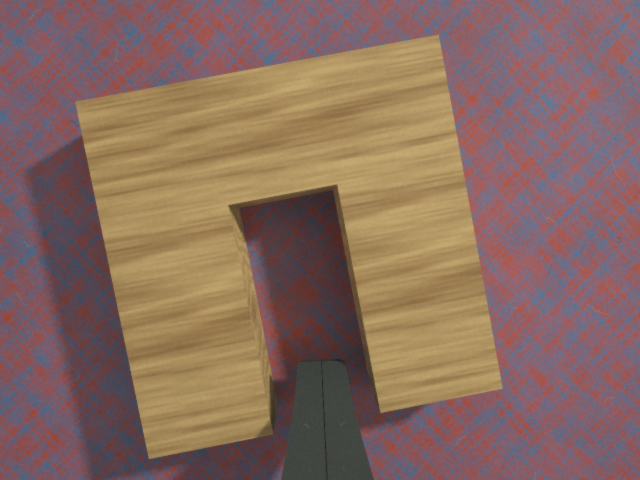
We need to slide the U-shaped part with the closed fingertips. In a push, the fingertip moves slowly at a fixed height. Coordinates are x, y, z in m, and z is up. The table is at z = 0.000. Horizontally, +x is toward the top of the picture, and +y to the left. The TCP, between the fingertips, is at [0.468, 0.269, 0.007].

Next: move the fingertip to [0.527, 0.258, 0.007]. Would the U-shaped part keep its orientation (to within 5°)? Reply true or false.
false

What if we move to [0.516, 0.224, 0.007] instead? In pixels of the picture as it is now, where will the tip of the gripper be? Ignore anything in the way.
[495, 184]

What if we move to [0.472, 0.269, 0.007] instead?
[321, 357]
